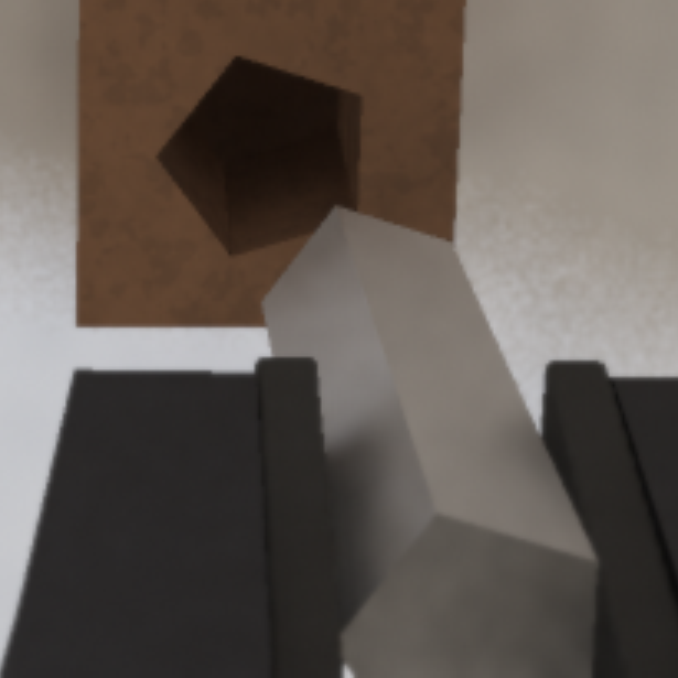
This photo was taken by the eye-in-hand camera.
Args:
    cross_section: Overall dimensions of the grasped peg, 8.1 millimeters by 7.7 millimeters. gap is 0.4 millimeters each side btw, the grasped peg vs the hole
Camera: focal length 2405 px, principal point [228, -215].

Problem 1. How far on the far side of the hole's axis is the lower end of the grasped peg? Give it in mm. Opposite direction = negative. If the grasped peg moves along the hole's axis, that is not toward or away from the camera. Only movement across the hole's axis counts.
5
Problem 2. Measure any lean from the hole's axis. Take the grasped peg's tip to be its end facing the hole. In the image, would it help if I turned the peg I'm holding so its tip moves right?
Yes
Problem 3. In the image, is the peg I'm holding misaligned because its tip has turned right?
No
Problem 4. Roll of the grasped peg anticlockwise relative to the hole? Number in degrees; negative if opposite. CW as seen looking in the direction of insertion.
0
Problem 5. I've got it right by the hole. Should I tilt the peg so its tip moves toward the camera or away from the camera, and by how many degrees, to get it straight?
Tip toward the camera, 5°
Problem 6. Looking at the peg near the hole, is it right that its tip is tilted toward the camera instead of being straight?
No
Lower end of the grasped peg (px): [365, 301]
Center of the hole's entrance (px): [268, 157]
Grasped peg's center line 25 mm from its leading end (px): [459, 589]
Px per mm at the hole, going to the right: 23.5
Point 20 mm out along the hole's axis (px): [298, 378]
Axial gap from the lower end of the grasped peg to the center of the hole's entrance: 5 mm
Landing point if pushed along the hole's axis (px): [354, 247]
